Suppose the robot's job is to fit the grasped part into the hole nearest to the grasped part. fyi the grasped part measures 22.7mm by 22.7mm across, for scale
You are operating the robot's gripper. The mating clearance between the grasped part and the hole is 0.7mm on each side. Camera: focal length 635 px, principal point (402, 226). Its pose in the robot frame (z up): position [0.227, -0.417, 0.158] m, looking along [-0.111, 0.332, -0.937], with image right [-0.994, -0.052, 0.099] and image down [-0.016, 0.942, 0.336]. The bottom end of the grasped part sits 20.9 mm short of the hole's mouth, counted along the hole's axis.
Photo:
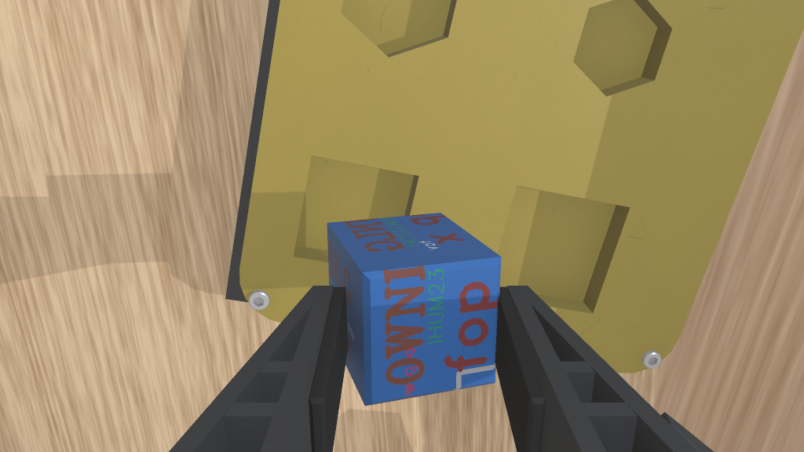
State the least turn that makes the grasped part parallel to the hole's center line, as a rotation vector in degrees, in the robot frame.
[-3, 12, 0]

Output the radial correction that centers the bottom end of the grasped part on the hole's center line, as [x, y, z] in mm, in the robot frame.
[5.2, -4.2, 0.0]

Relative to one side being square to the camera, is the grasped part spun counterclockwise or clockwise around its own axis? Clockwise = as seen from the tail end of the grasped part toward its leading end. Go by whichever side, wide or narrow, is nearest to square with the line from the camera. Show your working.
Across its leading end, its midline runs from (332, 277) to (433, 265)
Square to the camera, that would run from (343, 304) to (425, 238)
So it's rolled about 35° clockwise
=> Clockwise

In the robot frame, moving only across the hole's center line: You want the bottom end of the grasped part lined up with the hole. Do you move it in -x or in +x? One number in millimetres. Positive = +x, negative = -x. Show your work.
Move right ≈ -4.5 mm, along [-0.99, -0.16, 0.00]
Move away from the camera ≈ -5.0 mm, along [-0.16, 0.99, 0.00]
x: -4.5 × -0.99 + -5.0 × -0.16 = 5.3 mm
=> 5.3

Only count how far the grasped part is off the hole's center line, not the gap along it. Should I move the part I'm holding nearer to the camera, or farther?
I should move it nearer.

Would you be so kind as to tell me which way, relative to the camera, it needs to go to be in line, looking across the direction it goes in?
Toward the camera

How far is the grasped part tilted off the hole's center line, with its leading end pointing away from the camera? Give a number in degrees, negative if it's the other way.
1

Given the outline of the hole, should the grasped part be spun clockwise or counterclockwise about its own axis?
Clockwise

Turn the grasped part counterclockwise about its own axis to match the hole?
No
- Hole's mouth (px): (355, 216)
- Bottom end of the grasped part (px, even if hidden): (384, 271)
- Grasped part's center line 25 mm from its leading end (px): (427, 324)
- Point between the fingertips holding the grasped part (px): (420, 317)
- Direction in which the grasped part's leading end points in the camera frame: [-0.30, -0.28, 0.91]
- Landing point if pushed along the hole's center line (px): (377, 234)
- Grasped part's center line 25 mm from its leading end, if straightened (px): (395, 333)
